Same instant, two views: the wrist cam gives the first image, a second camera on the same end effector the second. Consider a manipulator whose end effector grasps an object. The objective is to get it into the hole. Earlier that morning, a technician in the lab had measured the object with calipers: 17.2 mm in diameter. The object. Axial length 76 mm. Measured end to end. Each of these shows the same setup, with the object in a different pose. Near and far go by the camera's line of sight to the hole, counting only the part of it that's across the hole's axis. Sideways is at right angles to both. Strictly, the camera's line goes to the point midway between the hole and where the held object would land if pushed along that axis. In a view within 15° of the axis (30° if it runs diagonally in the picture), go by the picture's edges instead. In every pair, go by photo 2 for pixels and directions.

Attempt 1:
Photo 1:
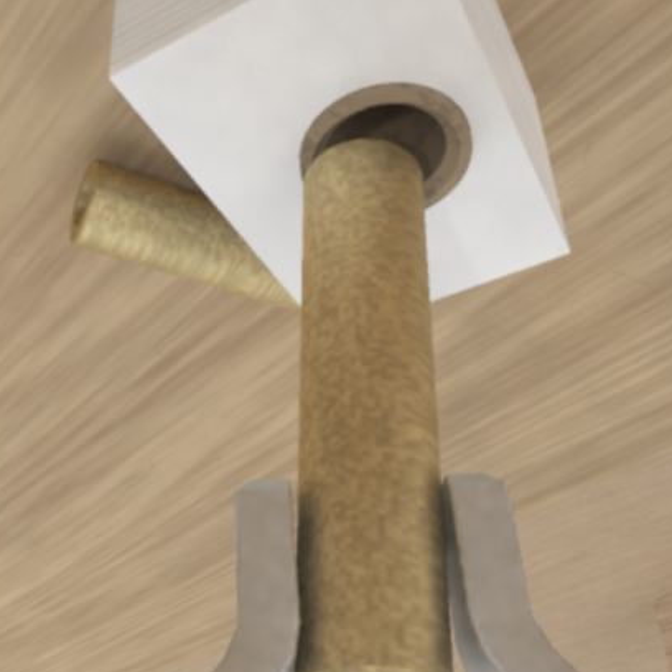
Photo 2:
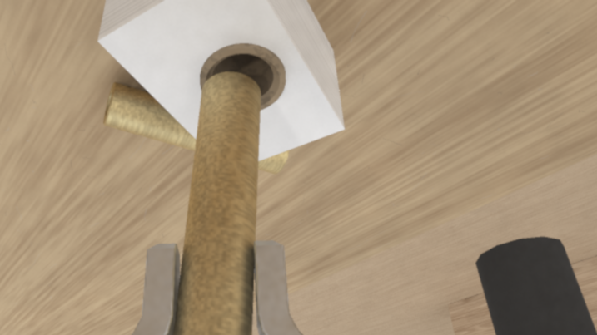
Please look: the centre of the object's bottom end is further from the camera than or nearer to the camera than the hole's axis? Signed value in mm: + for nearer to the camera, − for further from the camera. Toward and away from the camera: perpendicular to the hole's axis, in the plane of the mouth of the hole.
-2
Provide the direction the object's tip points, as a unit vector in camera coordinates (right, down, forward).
[0.07, -0.87, 0.49]

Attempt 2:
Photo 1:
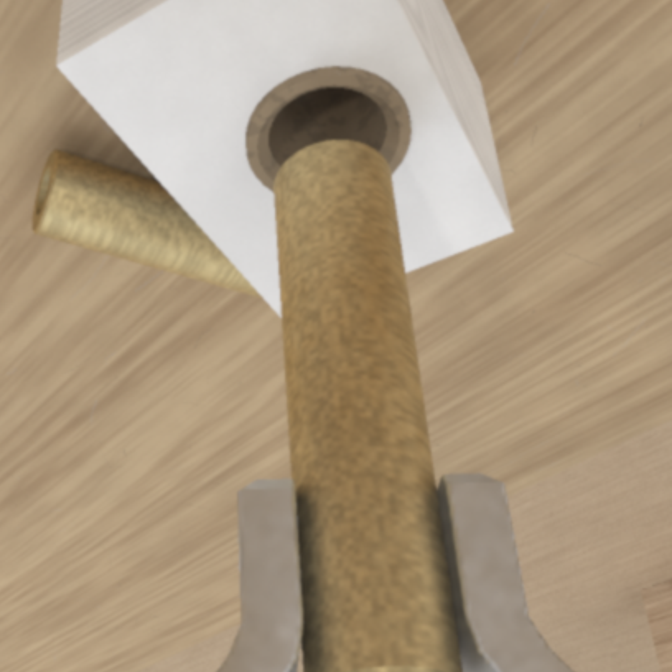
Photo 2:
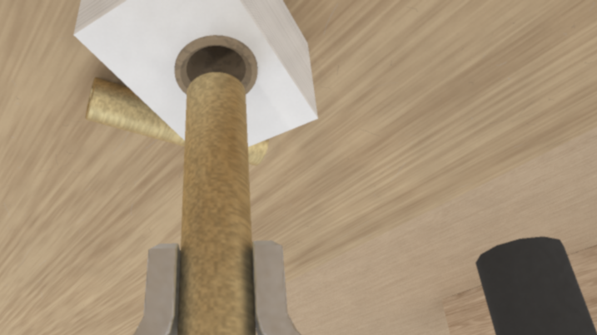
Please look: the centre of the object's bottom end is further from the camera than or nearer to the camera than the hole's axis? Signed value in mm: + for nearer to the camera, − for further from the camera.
0
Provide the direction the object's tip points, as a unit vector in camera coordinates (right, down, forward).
[0.00, -0.87, 0.49]

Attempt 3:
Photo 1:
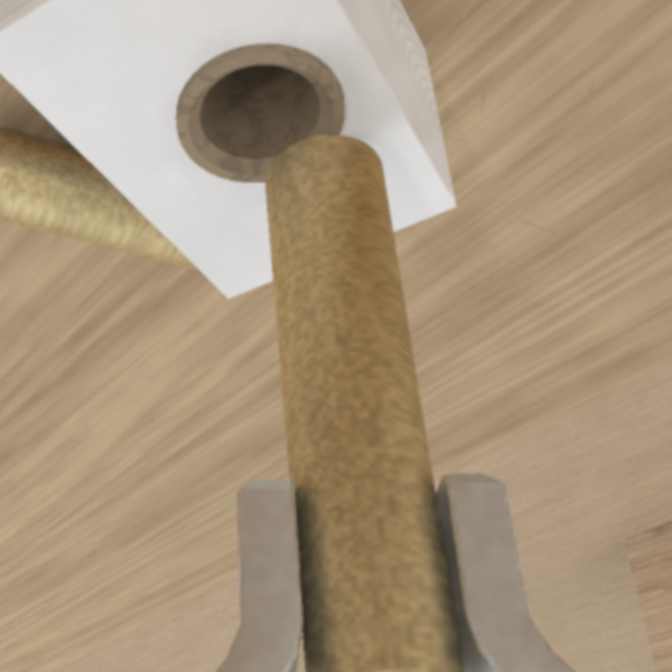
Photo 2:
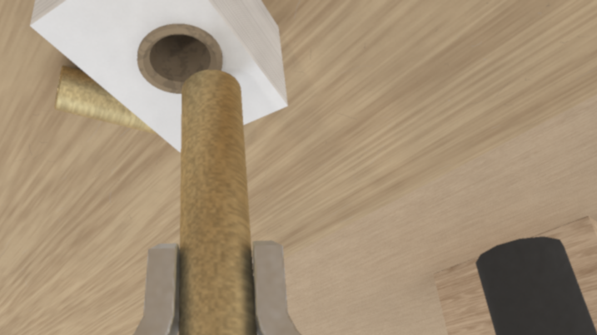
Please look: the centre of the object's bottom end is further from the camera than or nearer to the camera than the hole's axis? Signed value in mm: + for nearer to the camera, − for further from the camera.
-2
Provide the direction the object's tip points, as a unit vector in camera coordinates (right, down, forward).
[-0.03, -0.88, 0.47]

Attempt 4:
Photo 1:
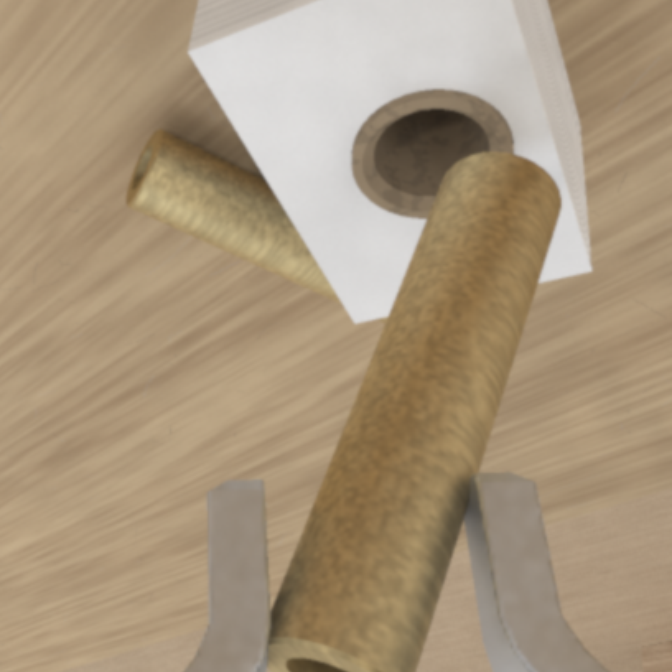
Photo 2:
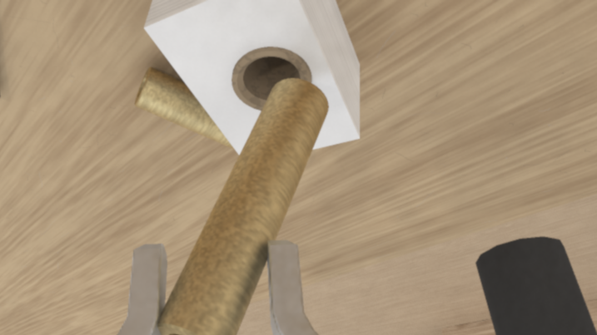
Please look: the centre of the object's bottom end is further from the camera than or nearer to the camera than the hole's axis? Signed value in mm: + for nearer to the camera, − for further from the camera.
7
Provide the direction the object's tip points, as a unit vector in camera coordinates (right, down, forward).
[0.38, -0.81, 0.44]

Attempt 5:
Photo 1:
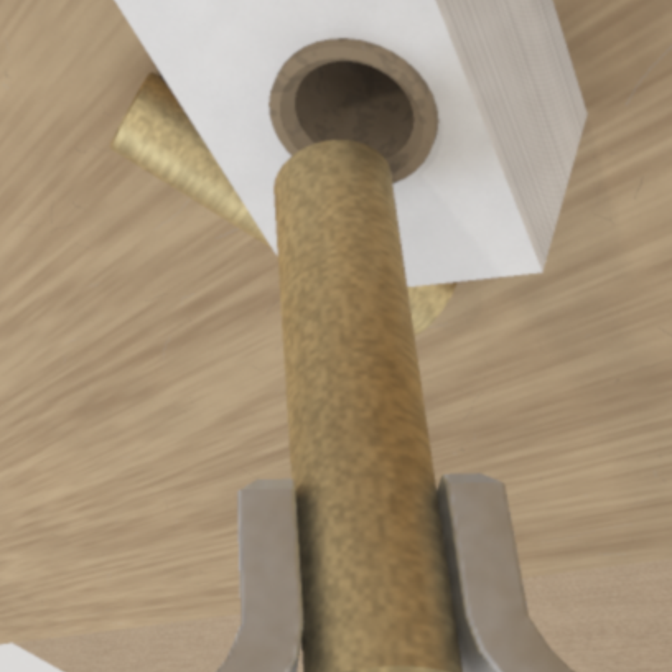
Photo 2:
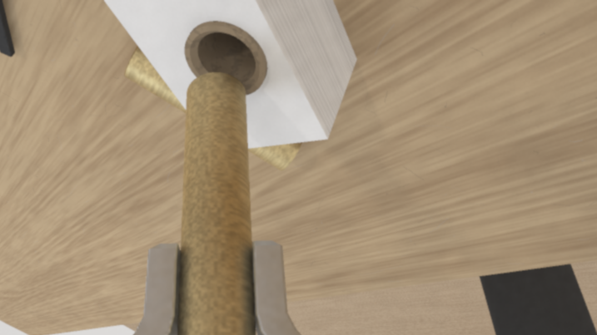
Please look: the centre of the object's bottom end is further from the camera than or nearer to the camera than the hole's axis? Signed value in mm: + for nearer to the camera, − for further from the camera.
-5
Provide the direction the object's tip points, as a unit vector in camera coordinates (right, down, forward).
[0.00, -0.87, 0.49]
